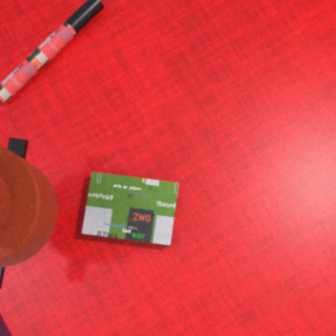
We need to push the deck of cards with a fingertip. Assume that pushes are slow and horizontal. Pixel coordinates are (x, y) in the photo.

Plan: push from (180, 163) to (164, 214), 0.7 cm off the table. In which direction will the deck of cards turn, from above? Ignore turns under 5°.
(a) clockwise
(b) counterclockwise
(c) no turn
a

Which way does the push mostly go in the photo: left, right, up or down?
down
